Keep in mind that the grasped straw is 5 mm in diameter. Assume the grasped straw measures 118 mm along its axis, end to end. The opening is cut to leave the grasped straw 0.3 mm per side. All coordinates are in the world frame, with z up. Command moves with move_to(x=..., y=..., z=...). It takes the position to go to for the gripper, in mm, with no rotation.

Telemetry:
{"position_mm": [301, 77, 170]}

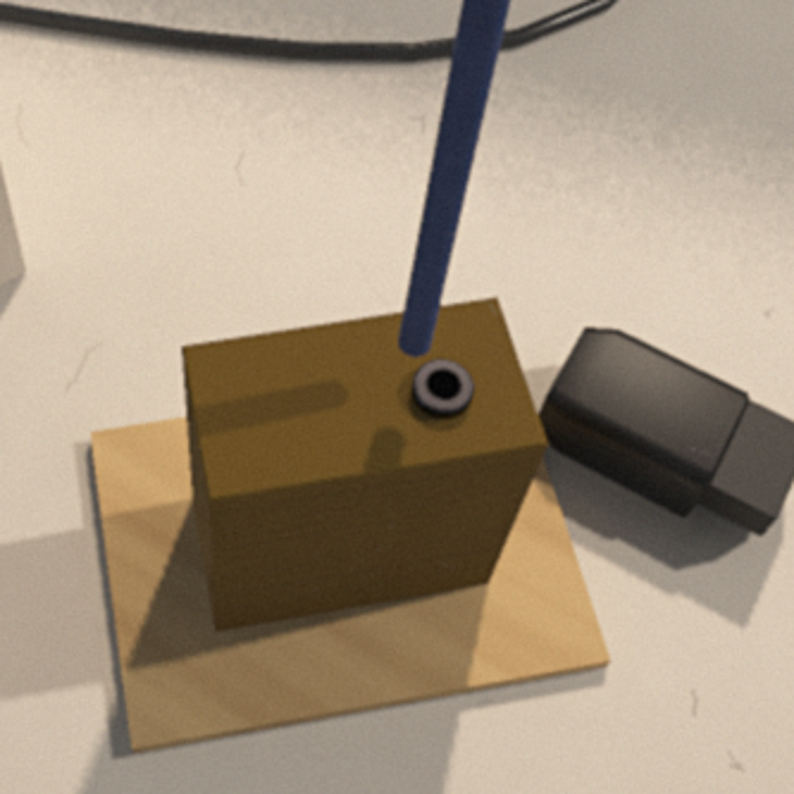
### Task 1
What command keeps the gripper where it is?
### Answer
move_to(x=301, y=77, z=170)
